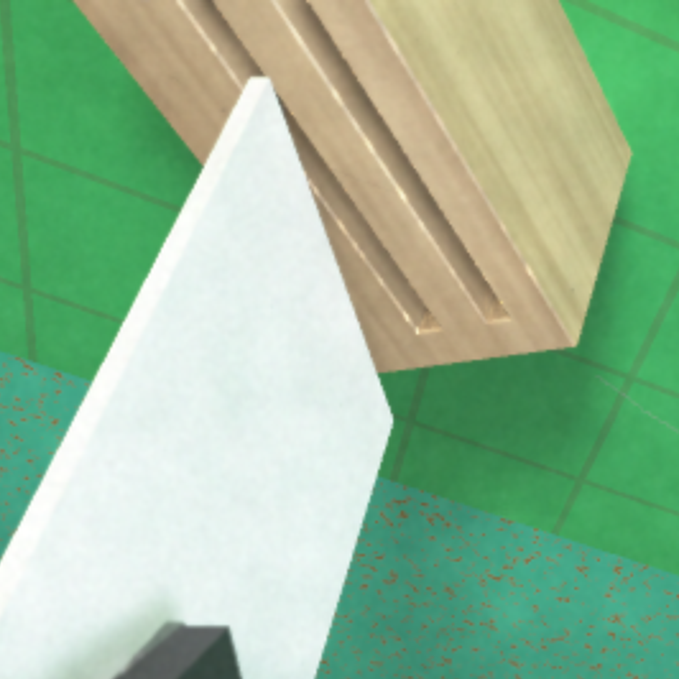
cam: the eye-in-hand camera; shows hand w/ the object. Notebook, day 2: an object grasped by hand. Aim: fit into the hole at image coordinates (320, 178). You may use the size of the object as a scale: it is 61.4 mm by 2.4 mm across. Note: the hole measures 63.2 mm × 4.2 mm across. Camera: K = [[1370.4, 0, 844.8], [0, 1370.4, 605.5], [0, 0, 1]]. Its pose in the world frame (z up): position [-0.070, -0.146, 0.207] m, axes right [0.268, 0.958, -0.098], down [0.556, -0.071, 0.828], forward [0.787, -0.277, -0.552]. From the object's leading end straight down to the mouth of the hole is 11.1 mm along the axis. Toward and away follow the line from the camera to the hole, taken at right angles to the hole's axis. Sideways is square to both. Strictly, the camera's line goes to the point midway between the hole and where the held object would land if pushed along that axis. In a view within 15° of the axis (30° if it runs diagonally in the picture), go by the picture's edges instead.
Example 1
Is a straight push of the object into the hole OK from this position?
No. Swing the object's rear end 7 degrees away from the camera, pivoting on its tip. Twist it 15 degrees counterclockwise, as seen from its rear end. Move the object 6.3 mm left and 4.4 mm toward the camera. Then guide it straight in.
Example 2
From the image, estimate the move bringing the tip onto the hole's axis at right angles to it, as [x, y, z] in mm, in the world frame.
[-7.6, -0.7, 0.0]
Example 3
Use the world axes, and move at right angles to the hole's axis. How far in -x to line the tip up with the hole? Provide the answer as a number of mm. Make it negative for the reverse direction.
7.6
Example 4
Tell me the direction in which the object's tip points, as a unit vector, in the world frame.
[0.06, -0.11, -0.99]
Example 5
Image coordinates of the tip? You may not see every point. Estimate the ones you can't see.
(330, 268)
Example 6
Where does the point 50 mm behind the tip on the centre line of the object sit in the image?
(233, 519)
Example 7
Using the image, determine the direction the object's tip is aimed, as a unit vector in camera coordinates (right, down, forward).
[0.01, -0.78, 0.62]
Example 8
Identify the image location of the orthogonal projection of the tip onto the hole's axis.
(296, 229)
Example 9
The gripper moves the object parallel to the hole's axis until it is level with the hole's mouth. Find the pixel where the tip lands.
(353, 217)
